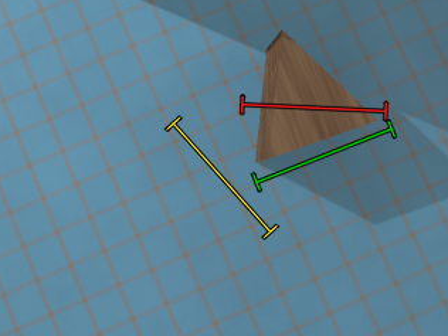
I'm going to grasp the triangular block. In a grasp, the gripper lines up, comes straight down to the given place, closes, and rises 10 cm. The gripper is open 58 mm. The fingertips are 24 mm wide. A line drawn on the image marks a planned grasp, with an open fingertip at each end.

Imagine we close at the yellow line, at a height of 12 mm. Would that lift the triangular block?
No.
